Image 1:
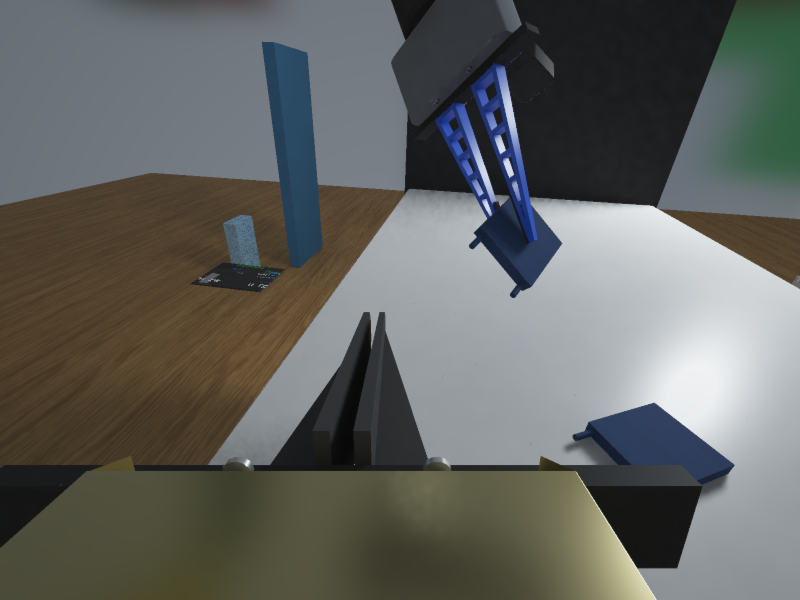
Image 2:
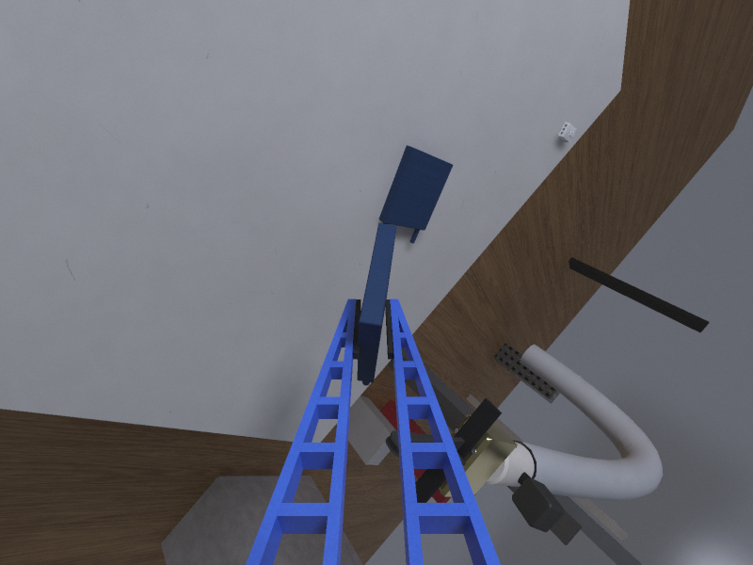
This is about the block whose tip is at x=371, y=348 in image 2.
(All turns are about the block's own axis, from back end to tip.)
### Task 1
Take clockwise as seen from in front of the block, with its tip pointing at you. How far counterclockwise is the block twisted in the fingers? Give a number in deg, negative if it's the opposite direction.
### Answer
8.6

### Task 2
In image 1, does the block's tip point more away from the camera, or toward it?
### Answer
toward
